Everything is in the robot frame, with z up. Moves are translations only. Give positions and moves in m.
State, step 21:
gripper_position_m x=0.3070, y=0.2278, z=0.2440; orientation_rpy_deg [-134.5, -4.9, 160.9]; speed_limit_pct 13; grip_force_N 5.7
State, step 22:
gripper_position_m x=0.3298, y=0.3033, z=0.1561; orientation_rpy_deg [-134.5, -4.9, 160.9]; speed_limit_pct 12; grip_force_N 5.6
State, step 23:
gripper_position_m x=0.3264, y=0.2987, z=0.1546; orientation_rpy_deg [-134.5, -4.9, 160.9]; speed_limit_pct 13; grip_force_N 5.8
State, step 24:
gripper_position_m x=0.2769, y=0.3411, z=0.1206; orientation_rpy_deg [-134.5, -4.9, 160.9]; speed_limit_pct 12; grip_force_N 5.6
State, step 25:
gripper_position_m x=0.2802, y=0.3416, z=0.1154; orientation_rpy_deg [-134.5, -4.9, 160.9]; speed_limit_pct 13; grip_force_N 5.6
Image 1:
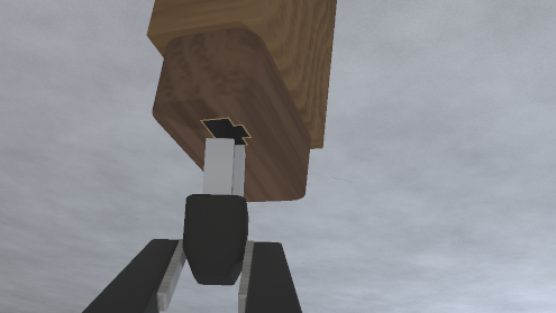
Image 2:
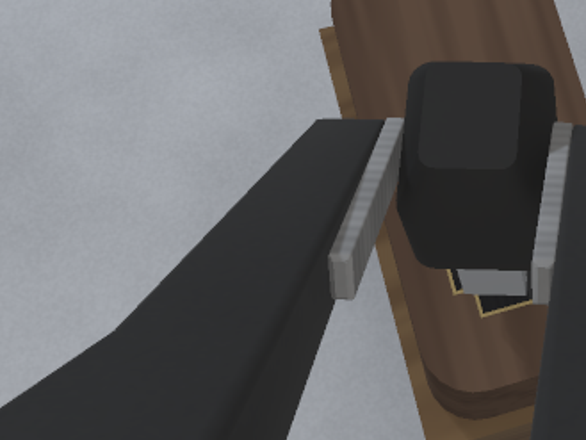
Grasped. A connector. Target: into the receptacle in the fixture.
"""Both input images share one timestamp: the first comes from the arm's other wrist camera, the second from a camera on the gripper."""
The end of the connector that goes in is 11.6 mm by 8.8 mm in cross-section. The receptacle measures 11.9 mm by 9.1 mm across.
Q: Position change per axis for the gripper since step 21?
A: x=-0.0268, y=0.1138, z=-0.1286
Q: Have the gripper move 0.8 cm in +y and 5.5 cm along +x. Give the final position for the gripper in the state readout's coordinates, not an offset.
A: x=0.3352, y=0.3496, z=0.1154
